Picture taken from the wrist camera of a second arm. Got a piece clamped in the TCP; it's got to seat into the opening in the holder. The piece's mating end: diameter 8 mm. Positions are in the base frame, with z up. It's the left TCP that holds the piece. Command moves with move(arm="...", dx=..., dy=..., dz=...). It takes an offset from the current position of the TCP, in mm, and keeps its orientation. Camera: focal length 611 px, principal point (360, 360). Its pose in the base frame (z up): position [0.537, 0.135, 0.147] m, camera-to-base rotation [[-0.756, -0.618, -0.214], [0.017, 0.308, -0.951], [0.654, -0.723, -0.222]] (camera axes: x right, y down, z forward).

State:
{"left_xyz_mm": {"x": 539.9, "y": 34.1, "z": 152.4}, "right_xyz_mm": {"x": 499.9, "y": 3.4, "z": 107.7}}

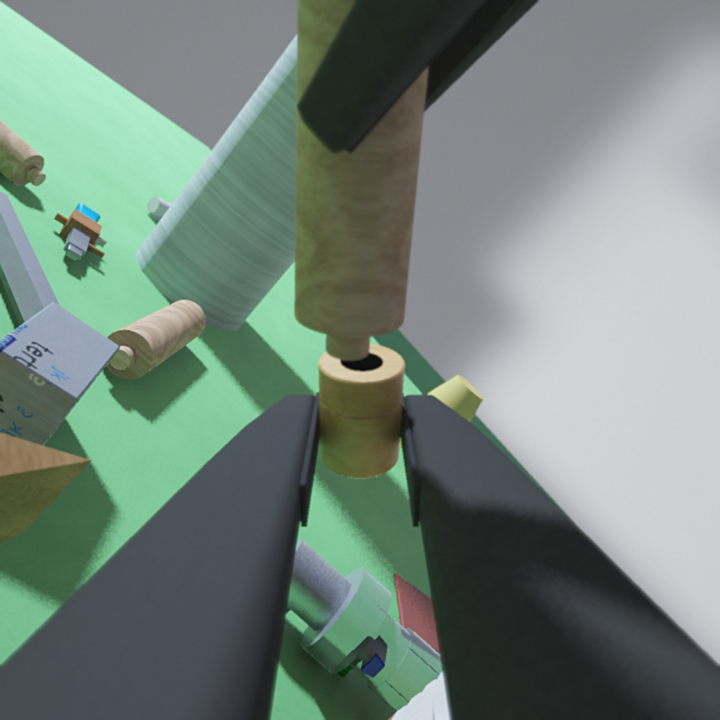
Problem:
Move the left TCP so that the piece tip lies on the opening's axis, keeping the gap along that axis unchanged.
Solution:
move(arm="left", dx=-0.9, dy=-13.7, dz=3.7)
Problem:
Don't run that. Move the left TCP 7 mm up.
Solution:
move(arm="left", dx=0.0, dy=0.0, dz=7.0)
